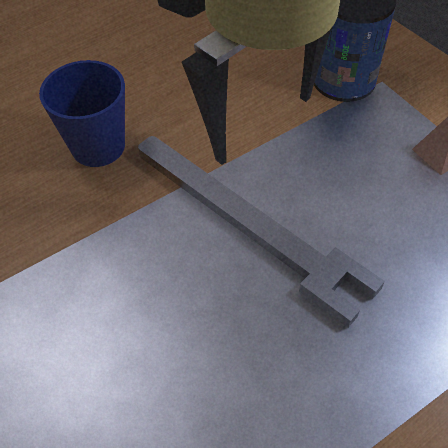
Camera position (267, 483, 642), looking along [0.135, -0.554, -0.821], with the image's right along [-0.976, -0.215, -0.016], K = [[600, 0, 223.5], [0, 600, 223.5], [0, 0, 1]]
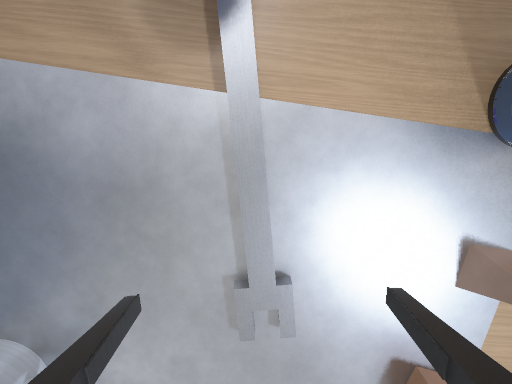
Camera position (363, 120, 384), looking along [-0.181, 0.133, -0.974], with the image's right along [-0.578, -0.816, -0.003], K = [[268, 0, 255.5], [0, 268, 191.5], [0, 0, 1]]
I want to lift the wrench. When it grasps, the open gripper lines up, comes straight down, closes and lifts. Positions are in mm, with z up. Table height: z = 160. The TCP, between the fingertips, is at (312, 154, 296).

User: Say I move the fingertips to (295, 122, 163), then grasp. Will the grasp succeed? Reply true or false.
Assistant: false

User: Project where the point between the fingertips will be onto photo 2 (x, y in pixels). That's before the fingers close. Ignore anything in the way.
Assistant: (302, 198)

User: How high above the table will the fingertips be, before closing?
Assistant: 3 mm
